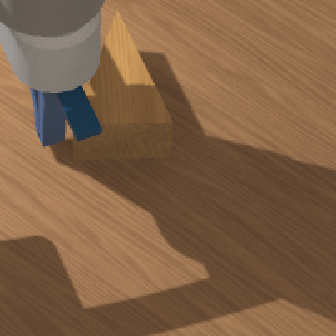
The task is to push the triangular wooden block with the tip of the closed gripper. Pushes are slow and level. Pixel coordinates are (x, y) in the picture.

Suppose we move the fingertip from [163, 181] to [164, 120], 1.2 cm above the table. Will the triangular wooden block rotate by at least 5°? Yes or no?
Yes
